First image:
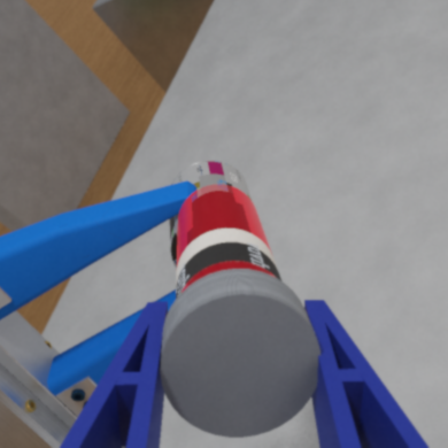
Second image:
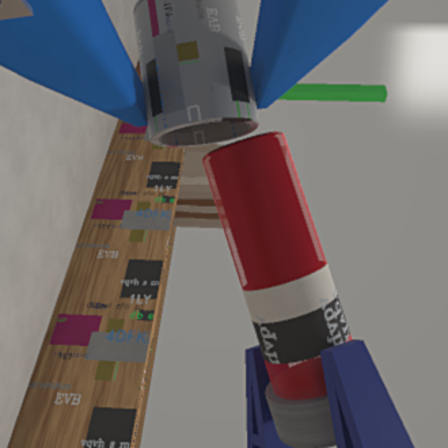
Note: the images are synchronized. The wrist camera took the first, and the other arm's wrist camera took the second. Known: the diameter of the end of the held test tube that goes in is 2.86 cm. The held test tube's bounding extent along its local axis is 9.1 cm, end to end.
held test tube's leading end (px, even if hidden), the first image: [217, 221]
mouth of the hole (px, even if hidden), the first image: [217, 248]
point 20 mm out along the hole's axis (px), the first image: [223, 279]
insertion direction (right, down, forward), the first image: [-0.11, -0.39, 0.91]
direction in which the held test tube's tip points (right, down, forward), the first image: [-0.08, -0.24, 0.97]
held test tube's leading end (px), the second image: [241, 144]
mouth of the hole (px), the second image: [205, 134]
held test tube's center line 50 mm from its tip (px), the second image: [289, 291]
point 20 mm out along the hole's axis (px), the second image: [214, 196]
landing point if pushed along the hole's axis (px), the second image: [240, 133]
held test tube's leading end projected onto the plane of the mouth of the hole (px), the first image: [217, 217]

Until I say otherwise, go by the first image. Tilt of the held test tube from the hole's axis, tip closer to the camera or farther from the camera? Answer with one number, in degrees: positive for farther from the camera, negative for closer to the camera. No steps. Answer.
9

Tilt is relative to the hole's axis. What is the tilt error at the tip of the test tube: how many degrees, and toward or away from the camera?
9° away from the camera

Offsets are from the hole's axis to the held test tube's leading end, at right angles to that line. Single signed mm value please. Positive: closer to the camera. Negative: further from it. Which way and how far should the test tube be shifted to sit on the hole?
-13.3

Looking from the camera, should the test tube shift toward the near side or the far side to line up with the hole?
Far side
